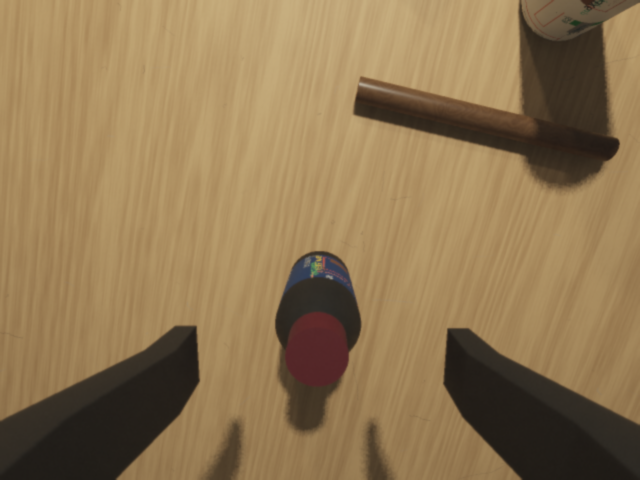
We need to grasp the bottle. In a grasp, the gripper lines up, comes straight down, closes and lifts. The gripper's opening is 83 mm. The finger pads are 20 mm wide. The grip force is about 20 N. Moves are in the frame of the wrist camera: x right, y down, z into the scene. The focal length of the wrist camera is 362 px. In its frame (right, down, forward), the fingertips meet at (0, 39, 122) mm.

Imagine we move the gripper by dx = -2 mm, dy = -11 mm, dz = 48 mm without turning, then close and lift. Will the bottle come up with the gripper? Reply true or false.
false
